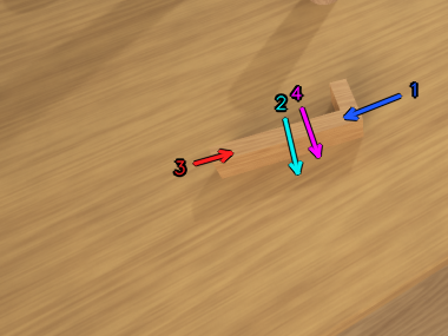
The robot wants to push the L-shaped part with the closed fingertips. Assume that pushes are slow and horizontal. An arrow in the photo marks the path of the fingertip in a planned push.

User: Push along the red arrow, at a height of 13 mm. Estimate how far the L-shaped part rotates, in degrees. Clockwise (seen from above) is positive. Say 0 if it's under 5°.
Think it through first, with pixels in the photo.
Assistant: The push goes from [195, 163] to [230, 153].
In the photo, it goes mostly right.
The center of mass is at [301, 133].
The push's line passes through the center of mass.
Pushing right, through the center of mass, slides it with almost no turn.
Answer: 0
